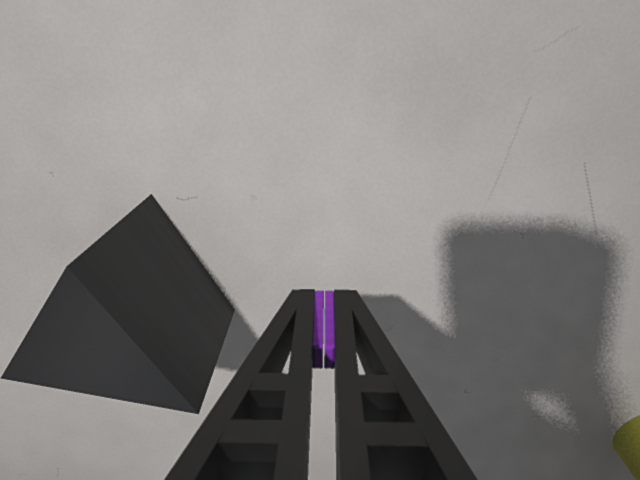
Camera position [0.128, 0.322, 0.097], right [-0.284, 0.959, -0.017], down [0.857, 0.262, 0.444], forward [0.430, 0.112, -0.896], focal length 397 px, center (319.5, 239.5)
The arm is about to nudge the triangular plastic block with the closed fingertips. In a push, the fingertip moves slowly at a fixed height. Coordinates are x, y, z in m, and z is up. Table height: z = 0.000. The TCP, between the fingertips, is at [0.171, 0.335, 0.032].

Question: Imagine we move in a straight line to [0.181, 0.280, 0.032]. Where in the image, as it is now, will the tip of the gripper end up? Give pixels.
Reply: [39, 271]

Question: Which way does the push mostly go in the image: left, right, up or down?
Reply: left

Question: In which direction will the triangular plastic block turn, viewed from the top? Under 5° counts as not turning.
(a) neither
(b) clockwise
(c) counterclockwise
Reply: c

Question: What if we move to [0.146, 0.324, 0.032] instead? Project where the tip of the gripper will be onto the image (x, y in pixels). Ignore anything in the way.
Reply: [307, 163]

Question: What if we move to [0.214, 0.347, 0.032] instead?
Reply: [321, 447]
